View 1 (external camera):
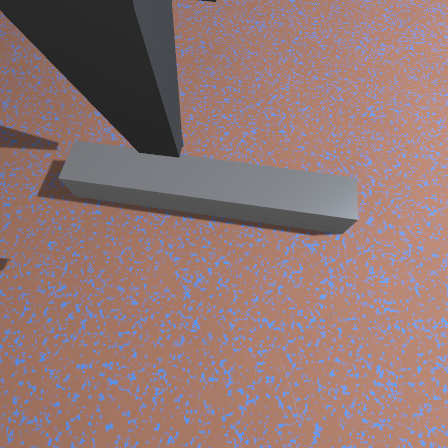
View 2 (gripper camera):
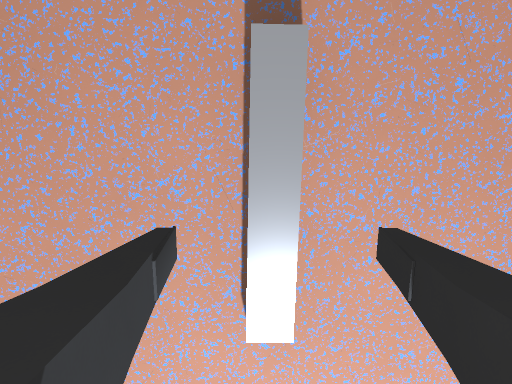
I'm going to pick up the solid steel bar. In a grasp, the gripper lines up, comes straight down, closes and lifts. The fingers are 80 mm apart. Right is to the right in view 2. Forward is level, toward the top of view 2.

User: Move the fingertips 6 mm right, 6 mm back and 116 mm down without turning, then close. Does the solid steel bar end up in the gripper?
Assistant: Yes.

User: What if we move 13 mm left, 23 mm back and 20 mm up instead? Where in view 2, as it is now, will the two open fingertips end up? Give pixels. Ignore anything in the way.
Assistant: (131, 322) and (352, 322)

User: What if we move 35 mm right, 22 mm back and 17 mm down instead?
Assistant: (264, 274) and (439, 274)

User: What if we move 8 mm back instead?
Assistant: (177, 261) and (375, 262)

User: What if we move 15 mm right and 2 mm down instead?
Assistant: (216, 240) and (413, 240)

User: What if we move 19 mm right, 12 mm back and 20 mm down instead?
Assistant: (227, 250) and (402, 250)

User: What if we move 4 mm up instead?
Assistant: (174, 245) and (380, 246)

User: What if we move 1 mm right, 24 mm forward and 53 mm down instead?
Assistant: (196, 161) and (350, 162)

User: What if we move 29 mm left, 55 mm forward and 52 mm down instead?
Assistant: (131, 100) and (293, 101)
